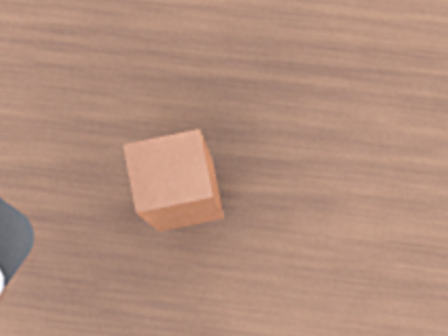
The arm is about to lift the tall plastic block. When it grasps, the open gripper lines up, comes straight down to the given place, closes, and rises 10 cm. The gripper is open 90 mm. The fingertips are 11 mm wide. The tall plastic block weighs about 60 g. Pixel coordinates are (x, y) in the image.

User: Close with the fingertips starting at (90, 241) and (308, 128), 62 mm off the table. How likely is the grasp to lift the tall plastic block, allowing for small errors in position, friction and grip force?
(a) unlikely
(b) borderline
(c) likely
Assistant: c
